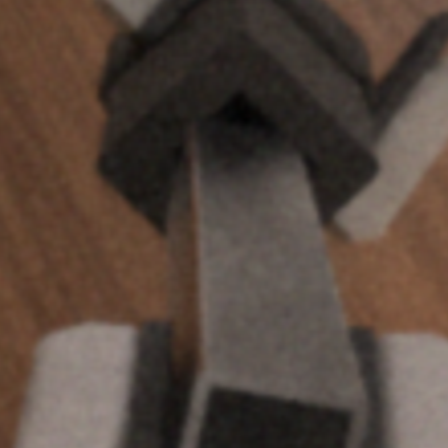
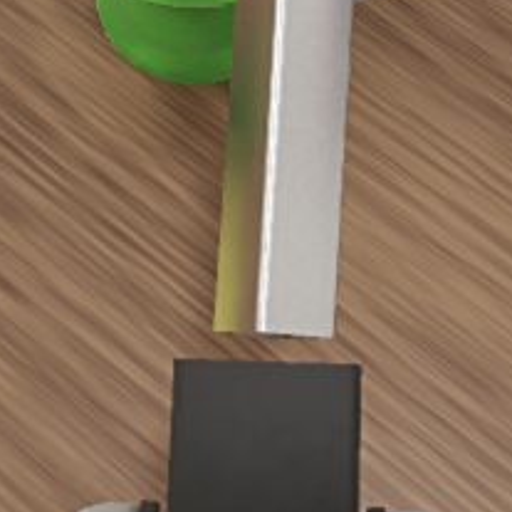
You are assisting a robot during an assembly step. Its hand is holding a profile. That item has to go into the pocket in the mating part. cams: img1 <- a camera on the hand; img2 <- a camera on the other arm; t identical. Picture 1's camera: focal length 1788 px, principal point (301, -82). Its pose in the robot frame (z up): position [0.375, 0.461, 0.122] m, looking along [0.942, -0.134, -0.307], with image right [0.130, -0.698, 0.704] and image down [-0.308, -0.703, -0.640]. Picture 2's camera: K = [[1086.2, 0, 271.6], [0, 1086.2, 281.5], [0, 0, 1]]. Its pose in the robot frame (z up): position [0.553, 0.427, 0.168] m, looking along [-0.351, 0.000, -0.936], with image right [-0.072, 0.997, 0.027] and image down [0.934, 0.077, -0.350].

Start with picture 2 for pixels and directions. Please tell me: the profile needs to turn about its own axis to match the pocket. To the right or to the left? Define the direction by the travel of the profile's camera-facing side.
Left
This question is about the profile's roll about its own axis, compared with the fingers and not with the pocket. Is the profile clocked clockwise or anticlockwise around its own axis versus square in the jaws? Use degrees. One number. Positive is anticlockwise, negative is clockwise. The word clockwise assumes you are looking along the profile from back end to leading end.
-10.5
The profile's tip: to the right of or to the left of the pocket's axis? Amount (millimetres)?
Right, 0.5 mm
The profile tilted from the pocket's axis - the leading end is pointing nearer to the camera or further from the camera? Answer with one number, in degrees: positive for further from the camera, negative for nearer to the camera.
4.6
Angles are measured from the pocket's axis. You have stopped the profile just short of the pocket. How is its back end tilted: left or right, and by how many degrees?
Right, 1.8°
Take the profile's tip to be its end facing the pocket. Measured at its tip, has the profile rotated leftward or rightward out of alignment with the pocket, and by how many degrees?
Leftward, 1.8°
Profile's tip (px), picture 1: (233, 180)
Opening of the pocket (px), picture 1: (238, 167)
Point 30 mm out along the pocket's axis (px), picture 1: (238, 308)
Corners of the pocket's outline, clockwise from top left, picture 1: (154, 167), (239, 88), (321, 168), (237, 245)
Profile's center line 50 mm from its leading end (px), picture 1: (260, 409)
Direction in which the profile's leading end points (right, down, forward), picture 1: [-0.07, -0.14, 0.99]
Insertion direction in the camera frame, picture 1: [-0.04, -0.21, 0.98]
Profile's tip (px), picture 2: (273, 335)
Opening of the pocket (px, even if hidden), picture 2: (267, 369)
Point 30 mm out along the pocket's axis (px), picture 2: (275, 106)
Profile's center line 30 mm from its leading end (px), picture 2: (290, 68)
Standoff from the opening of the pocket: 3.8 mm
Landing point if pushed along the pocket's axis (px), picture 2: (272, 369)
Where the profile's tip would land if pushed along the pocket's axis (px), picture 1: (233, 164)
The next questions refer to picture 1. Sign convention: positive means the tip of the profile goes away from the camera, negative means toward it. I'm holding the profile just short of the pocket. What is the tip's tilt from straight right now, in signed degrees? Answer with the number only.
4.5
